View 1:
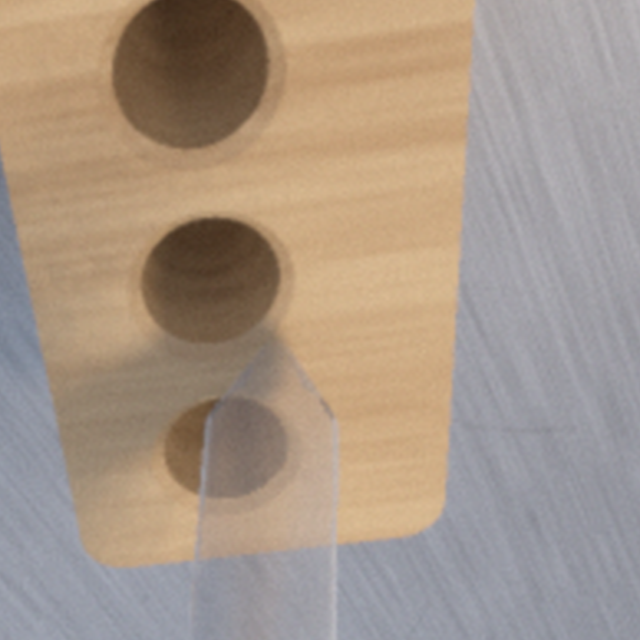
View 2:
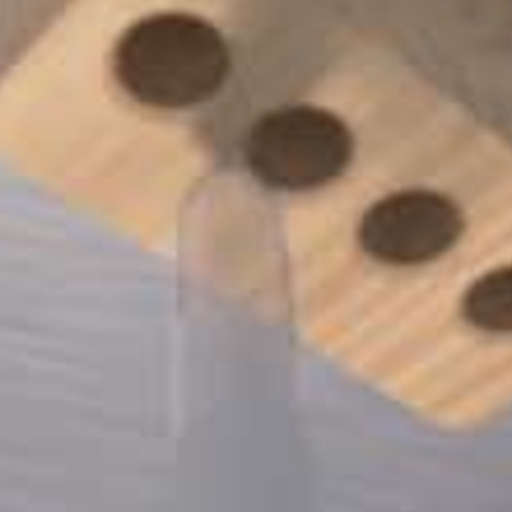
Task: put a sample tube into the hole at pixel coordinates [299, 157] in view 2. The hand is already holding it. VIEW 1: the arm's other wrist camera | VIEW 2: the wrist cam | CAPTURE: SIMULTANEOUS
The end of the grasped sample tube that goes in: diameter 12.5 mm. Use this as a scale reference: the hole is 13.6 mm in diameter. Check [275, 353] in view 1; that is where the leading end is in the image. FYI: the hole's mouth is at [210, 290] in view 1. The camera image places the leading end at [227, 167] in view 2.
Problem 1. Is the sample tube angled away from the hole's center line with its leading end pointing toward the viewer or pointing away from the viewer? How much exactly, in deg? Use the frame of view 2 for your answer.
9 deg away
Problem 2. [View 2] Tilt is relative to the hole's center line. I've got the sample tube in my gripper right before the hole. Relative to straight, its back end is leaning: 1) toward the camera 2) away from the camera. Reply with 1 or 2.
1
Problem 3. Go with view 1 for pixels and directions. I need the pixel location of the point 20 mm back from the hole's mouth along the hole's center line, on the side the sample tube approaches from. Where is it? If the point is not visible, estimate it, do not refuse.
[222, 415]
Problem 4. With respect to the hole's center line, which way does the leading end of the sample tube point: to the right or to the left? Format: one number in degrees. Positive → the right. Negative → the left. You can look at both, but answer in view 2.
-1
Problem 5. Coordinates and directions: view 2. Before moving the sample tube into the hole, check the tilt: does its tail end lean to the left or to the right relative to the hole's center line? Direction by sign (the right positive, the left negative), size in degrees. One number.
+1
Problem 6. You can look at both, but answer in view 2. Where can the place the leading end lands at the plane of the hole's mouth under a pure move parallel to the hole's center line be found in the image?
[226, 157]
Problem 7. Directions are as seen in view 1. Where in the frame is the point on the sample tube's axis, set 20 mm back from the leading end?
[267, 502]
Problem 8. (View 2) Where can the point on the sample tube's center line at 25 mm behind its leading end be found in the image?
[234, 289]
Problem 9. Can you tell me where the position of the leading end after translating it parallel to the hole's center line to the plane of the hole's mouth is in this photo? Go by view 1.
[273, 342]
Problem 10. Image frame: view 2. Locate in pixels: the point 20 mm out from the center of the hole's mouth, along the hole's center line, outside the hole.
[311, 272]
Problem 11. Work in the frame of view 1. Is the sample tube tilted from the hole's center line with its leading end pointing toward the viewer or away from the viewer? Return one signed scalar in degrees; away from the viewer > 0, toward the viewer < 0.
-6
